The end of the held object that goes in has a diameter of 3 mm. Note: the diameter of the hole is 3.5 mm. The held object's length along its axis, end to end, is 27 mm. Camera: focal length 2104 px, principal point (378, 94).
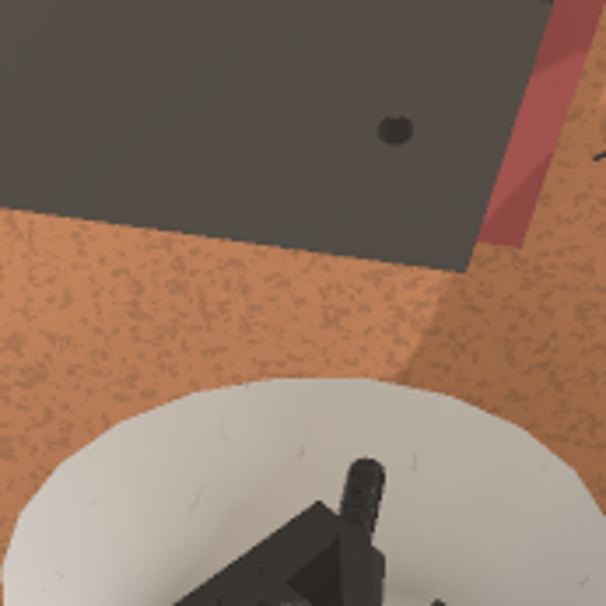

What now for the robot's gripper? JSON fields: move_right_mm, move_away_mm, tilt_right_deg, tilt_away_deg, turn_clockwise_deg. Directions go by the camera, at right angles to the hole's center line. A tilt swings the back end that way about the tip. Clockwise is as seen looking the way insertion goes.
{"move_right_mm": 4.1, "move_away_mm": 2.4, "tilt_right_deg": 10, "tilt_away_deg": 8, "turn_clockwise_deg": 0}
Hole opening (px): (395, 130)
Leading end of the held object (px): (367, 472)
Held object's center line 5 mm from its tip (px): (357, 515)
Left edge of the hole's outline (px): (376, 131)
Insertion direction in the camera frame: [-0.04, -0.60, 0.80]
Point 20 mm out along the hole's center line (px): (405, 272)
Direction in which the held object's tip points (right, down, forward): [0.14, -0.48, 0.87]
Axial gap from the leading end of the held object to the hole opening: 45.0 mm
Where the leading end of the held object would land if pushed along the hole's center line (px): (350, 113)
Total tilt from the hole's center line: 13 degrees
